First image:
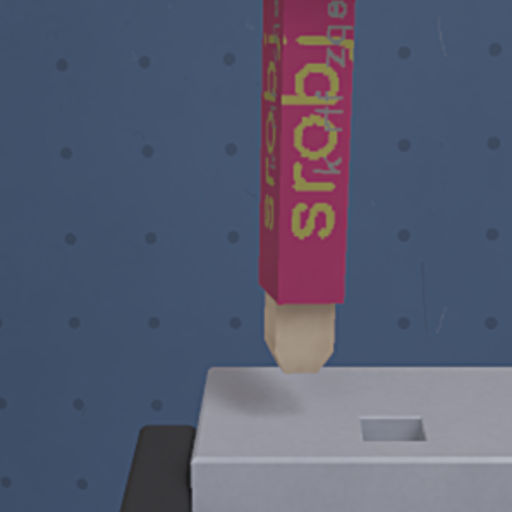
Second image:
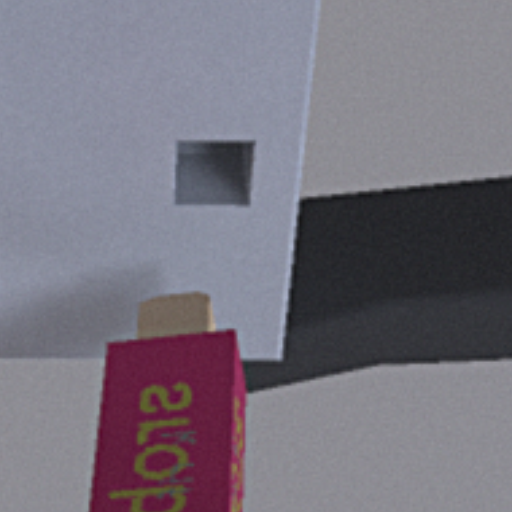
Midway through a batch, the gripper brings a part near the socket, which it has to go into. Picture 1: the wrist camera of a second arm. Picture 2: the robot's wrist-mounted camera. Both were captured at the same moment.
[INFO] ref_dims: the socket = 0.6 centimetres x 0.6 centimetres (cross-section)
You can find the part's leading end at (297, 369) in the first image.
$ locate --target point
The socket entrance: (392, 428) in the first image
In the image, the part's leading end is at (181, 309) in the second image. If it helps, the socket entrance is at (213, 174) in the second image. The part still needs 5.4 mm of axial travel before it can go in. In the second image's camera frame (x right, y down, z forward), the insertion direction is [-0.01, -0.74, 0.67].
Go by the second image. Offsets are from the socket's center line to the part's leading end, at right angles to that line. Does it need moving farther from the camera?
No.
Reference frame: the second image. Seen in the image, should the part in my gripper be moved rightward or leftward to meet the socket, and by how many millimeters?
Rightward, 3 mm
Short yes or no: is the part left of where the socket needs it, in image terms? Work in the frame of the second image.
Yes
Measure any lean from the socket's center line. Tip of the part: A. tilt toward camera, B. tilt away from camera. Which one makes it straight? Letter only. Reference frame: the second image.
A
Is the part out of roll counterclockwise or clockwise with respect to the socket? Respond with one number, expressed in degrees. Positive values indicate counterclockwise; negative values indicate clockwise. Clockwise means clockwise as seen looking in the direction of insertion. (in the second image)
+12
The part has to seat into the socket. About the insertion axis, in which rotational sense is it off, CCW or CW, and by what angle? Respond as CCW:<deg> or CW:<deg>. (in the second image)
CCW:12
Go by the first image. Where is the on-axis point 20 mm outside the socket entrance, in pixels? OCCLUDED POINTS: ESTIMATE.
(399, 227)
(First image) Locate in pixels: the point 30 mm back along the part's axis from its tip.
(306, 48)
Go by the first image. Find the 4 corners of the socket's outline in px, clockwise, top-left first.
(360, 417), (420, 417), (426, 440), (363, 440)
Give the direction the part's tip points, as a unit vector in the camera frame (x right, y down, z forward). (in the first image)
[-0.02, 0.95, 0.31]
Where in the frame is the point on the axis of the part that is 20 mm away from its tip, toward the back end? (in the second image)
(170, 471)
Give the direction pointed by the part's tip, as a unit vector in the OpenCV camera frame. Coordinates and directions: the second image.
[0.08, -0.72, 0.69]
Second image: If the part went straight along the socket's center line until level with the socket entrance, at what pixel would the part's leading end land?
(178, 269)
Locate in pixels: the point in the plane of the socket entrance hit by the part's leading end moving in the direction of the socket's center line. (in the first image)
(297, 419)
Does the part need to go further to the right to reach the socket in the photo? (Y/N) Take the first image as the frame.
Y
